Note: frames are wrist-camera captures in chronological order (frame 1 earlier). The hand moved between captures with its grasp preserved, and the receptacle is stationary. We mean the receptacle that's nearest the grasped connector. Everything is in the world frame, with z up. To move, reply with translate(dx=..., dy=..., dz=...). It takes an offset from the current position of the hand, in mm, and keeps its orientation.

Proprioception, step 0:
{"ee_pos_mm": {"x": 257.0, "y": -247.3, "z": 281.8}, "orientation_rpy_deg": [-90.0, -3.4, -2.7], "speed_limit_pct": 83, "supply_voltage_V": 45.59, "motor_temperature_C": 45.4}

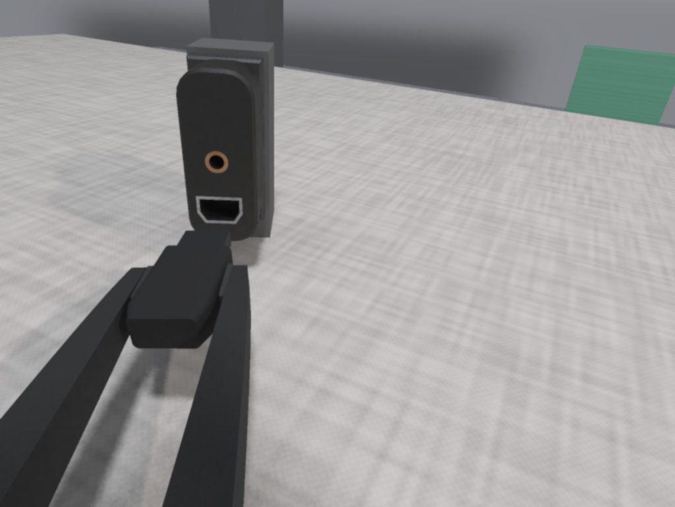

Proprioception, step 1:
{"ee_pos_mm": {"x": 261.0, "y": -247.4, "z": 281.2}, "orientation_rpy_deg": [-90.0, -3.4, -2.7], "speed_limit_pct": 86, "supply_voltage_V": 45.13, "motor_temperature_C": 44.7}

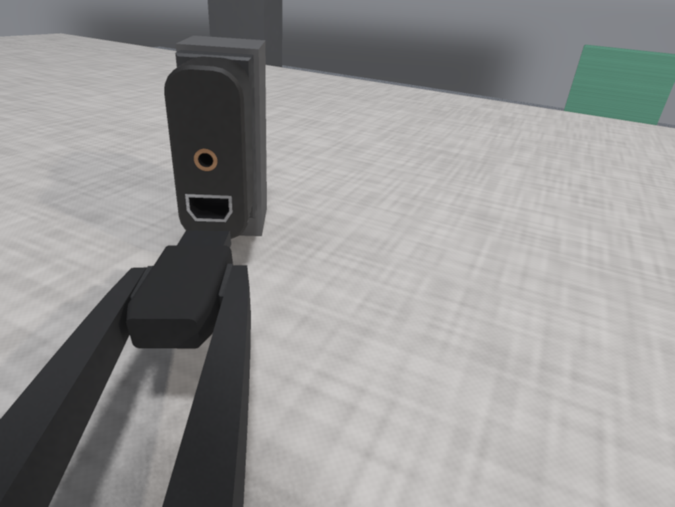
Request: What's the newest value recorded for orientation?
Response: [-90.0, -3.4, -2.7]
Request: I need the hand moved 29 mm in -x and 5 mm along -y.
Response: translate(dx=-29.0, dy=-5.0, dz=0.0)
